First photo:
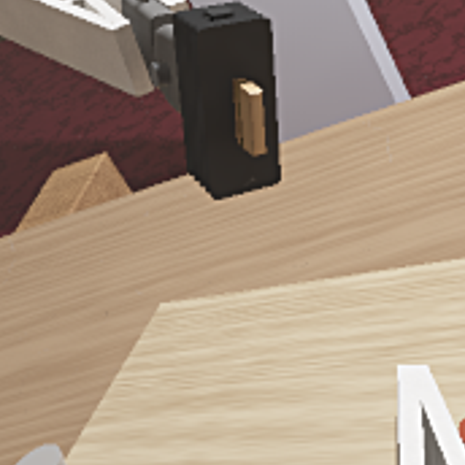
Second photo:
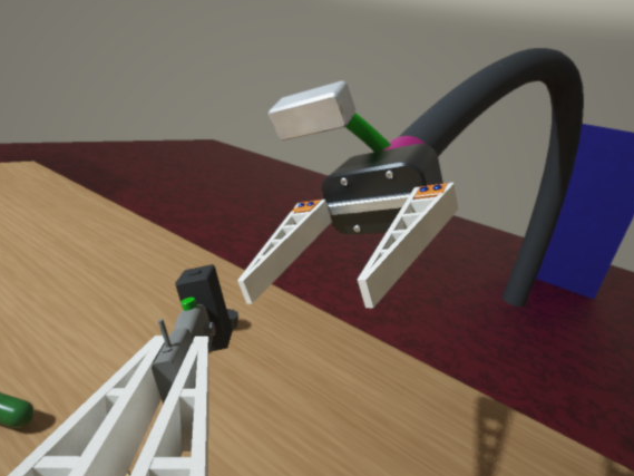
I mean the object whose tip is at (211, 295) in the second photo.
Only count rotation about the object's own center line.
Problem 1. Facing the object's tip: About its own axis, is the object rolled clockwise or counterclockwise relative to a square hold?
clockwise
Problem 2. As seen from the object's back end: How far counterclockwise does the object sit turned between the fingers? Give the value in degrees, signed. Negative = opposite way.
13
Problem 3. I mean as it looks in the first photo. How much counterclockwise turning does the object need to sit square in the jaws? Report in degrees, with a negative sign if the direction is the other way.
13
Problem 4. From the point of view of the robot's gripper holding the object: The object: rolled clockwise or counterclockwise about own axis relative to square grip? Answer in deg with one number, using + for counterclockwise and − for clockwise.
13
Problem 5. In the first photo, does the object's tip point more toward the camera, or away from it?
toward
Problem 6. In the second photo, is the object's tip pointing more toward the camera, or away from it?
away
